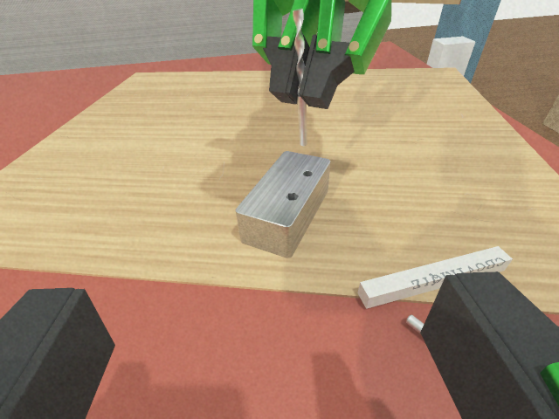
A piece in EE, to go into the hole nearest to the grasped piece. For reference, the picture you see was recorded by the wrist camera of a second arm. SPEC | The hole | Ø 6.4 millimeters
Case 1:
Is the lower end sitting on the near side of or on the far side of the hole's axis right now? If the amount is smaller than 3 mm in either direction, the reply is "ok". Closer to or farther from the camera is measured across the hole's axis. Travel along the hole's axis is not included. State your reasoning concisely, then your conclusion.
Lower end at [303, 144], hole at [307, 173]
Gap along the axis ≈ 21.0 mm
Pushed straight in, it lands at [303, 172]
Its miss has a component of 0.9 px to the far side
Scale that way ≈ 0.87 px/mm
Offset = 0.9 / 0.87 = 1.0 mm
Final answer: ok

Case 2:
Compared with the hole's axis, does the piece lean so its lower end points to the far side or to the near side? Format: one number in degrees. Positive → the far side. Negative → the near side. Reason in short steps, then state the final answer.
Lower end at [303, 144]
50 mm back along its center line: [300, 59]
If it were straight, that would be at [305, 55]
The difference has a component of 2.5 px to the near side
At about 0.58 px/mm, that's 2.5 / 0.58 = 4.3 mm
Its tail end leans asin(4.3 / 50) = 5° that way, so its lower end points to the far side
Final answer: 5

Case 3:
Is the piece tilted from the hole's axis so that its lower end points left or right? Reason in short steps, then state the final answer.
Lower end at [303, 144]
50 mm back along its center line: [300, 59]
If it were straight, that would be at [305, 55]
The difference has a component of 4.9 px left
At about 2.0 px/mm, that's 4.9 / 2.0 = 2.4 mm
Its tail end leans asin(2.4 / 50) = 3° that way, so its lower end points right
Final answer: right
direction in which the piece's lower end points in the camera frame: [0.11, 0.68, 0.72]
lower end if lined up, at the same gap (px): [308, 145]
